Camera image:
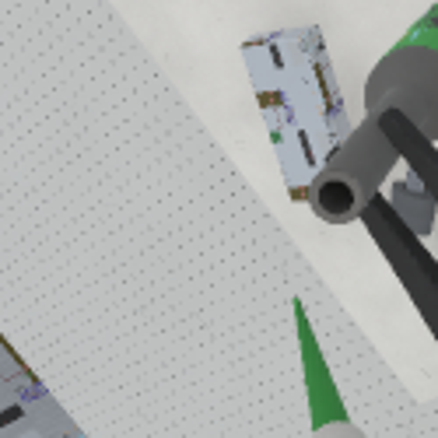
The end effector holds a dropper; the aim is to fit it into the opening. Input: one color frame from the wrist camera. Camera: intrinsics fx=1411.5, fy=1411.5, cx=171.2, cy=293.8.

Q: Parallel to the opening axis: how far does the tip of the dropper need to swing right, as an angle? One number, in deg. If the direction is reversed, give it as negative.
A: 20.3

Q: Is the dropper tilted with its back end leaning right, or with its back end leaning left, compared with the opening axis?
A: Right

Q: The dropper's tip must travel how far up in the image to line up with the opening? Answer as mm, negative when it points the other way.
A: 10

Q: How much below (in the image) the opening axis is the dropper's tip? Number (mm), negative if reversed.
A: 10

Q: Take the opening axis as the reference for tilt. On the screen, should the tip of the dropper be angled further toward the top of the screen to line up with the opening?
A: Yes
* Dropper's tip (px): [296, 300]
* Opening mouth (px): [335, 197]
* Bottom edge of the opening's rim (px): [334, 214]
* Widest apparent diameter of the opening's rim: 37 px
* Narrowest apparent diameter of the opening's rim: 34 px
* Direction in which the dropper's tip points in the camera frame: [-0.01, -0.31, 0.95]
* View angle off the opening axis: 23.2 degrees
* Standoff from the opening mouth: 21 mm
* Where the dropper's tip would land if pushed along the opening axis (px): [329, 253]
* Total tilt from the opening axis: 21.1 degrees
